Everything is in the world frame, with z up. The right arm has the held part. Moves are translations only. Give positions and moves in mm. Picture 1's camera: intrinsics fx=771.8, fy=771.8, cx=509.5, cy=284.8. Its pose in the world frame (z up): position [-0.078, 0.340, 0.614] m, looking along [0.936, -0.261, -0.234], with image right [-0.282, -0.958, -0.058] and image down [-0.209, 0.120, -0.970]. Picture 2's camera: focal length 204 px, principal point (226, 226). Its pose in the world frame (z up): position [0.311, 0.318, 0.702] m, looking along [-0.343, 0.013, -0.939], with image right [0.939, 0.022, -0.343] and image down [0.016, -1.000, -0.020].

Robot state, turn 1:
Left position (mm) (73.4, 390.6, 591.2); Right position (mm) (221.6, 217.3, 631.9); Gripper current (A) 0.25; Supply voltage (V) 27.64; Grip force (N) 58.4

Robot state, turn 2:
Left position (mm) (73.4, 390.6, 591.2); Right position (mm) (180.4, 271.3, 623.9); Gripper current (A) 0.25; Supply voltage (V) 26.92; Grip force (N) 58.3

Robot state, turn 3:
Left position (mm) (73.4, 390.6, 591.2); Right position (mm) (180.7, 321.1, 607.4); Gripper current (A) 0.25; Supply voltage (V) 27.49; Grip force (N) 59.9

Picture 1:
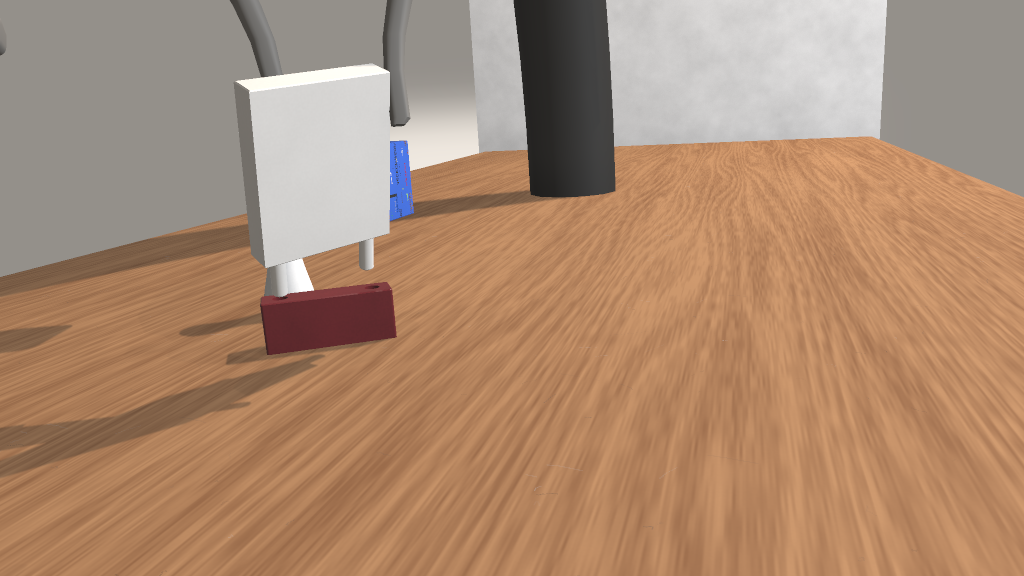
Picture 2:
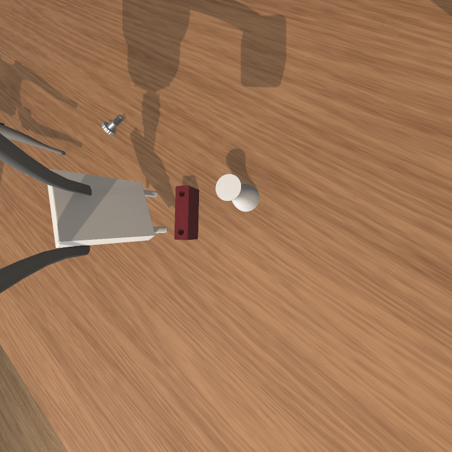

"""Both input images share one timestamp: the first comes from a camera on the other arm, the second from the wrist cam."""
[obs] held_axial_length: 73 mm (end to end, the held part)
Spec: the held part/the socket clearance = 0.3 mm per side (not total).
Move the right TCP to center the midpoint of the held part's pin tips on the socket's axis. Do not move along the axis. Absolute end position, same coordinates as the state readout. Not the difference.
(196.0, 320.6, 607.4)
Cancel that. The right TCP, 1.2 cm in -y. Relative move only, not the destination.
(0.0, -12.0, 0.0)
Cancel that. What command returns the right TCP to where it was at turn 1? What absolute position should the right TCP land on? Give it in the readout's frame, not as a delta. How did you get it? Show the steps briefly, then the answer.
Now at (180.7, 321.1, 607.4)
Move by (40.9, -103.8, 24.5)
x: 180.7 + 40.9 = 221.6
y: 321.1 - 103.8 = 217.3
z: 607.4 + 24.5 = 631.9
Answer: (221.6, 217.3, 631.9)
